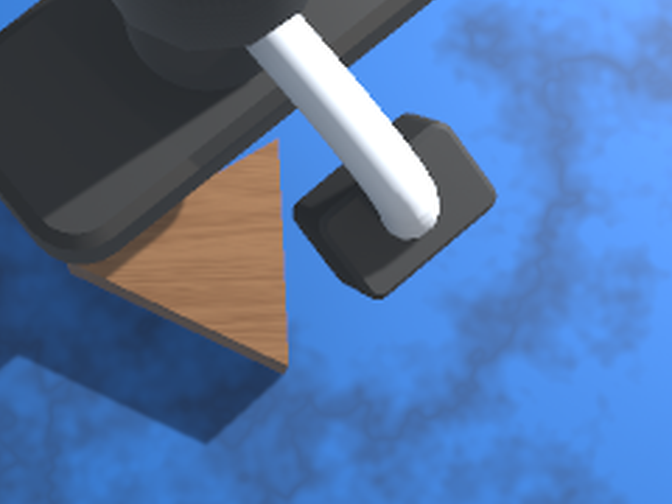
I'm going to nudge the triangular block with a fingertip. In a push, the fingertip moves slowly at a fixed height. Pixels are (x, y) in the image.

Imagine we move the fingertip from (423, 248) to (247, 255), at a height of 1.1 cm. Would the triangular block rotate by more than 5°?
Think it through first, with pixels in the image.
In the image, it goes mostly left.
The center of mass is at (210, 261).
The push's line passes through the center of mass.
Pushing left, through the center of mass, slides it with almost no turn.
Answer: No.
